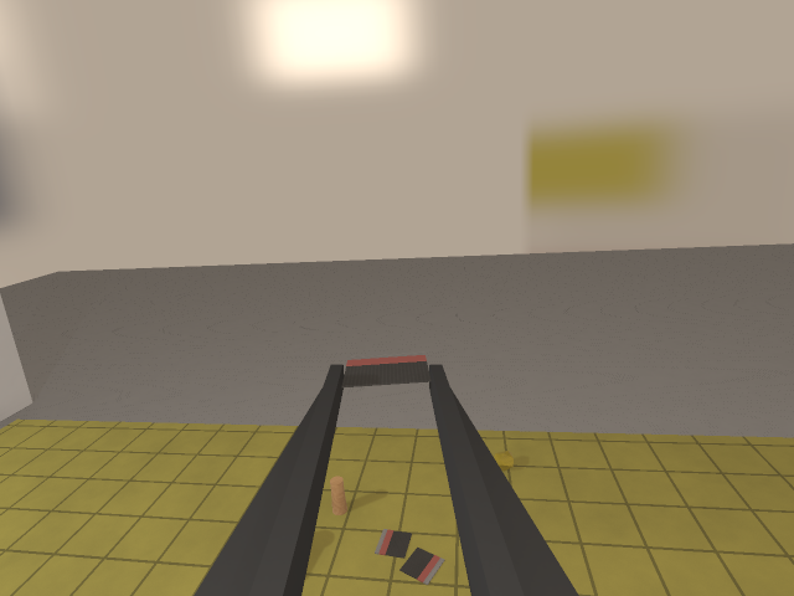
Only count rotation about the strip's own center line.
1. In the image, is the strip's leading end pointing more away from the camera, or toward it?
away
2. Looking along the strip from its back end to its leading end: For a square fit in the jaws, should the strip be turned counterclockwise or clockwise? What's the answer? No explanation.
clockwise
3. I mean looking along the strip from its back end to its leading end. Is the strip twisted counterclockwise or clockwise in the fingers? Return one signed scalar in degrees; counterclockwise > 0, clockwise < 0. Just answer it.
4
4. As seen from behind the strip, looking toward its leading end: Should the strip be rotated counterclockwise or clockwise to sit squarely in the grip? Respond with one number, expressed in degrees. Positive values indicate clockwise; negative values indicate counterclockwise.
4
